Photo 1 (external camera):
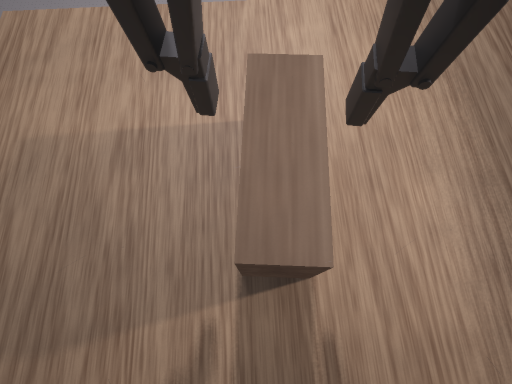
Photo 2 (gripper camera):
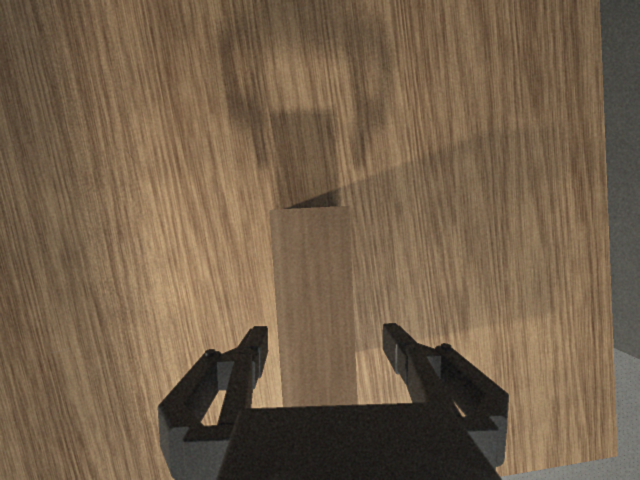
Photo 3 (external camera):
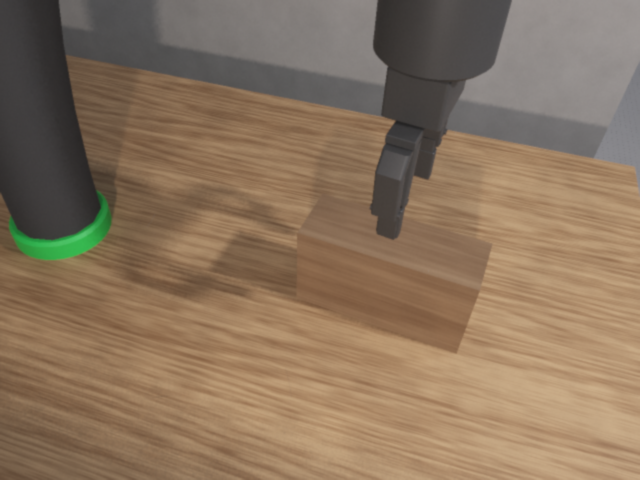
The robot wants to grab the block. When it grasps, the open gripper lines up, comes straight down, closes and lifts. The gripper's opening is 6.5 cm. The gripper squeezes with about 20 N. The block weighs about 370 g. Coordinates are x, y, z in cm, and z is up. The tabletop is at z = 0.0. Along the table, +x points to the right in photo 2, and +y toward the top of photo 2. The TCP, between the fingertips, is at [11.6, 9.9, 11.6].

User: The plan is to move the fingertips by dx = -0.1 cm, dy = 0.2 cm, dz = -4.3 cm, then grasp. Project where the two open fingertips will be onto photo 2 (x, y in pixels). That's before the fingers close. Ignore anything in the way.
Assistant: [274, 310] and [365, 308]

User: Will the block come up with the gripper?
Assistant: Yes
